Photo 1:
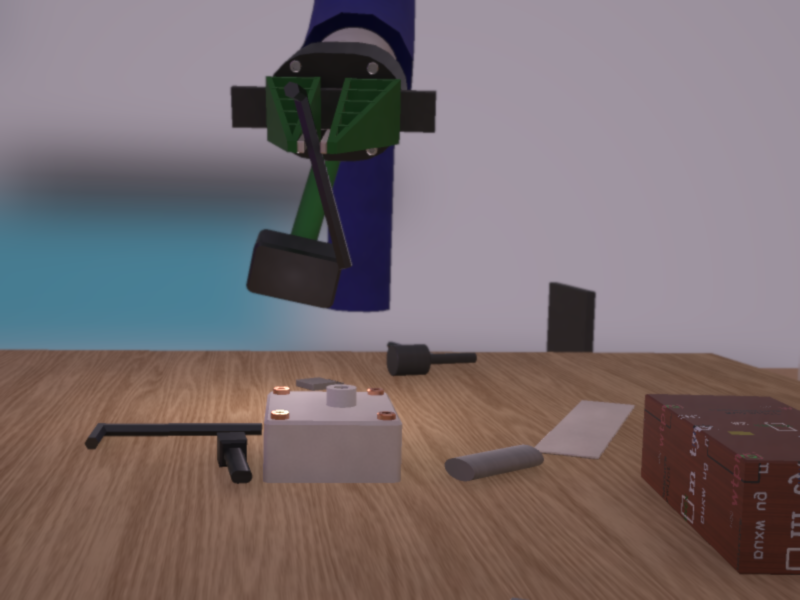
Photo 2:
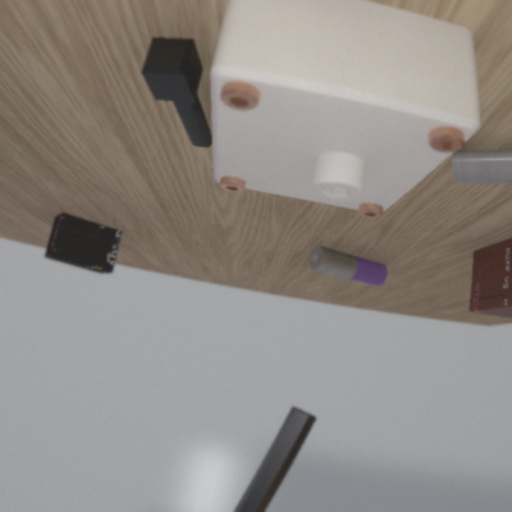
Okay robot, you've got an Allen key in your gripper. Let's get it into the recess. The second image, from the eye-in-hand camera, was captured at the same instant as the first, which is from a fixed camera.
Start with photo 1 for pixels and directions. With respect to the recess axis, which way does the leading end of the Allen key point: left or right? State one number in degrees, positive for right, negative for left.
16
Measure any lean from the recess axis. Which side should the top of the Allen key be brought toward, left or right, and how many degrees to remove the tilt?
Right, 16°
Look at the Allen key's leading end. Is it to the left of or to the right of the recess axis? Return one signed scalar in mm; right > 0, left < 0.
0.5
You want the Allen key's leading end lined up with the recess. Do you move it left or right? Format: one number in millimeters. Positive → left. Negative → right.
0.5
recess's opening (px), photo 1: x=341, y=387
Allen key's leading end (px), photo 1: x=345, y=268
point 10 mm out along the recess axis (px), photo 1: x=342, y=361
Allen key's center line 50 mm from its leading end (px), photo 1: x=311, y=137
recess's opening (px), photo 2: x=336, y=192
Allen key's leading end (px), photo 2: x=304, y=411
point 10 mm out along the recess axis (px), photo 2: x=331, y=237
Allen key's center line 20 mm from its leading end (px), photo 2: x=257, y=497
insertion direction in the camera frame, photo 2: [0.20, -0.94, 0.28]
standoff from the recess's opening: 45.3 mm
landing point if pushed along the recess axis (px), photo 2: x=339, y=192
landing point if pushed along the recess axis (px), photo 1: x=343, y=387
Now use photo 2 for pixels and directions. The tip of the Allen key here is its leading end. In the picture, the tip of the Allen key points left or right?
right
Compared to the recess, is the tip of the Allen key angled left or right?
Right.
